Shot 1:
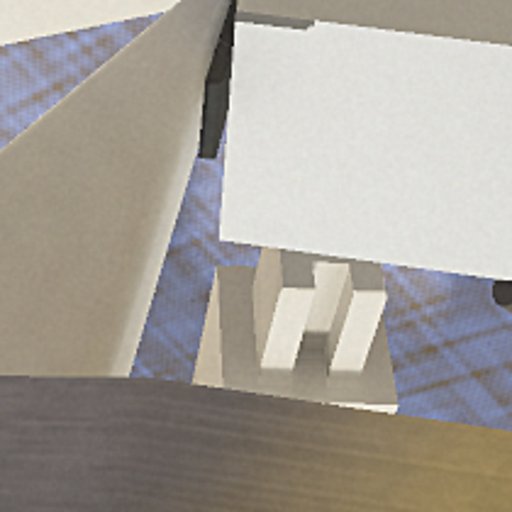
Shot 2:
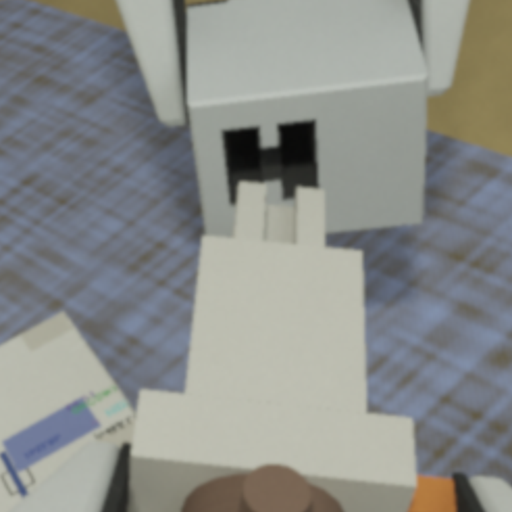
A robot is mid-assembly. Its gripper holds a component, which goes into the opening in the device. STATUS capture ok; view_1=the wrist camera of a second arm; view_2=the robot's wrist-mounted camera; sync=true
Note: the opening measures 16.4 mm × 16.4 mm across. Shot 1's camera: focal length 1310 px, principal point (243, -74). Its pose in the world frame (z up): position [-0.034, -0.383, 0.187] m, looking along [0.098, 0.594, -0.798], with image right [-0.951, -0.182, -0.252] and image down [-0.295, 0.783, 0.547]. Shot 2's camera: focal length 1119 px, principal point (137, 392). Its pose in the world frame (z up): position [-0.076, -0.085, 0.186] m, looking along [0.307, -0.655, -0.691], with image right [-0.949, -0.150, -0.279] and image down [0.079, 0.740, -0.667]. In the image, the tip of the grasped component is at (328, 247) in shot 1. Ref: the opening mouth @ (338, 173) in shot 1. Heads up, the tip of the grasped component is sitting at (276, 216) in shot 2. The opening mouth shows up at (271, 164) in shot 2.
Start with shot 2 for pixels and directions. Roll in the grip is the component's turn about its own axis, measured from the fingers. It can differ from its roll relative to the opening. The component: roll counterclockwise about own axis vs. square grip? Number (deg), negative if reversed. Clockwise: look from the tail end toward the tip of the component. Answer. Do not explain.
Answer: -2

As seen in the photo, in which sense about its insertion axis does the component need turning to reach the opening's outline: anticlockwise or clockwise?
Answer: anticlockwise

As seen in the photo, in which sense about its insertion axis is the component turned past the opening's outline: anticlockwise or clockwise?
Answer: clockwise

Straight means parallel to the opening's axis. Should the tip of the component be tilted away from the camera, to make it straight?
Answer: Yes
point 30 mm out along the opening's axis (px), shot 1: (317, 319)
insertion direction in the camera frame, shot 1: [0.06, -0.82, -0.58]
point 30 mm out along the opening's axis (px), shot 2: (280, 268)
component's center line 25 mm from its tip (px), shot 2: (272, 317)
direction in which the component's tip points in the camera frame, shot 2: [0.11, -0.75, 0.65]
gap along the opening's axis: 15.2 mm
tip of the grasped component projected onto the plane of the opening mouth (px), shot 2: (272, 166)
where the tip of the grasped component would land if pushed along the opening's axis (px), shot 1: (340, 170)
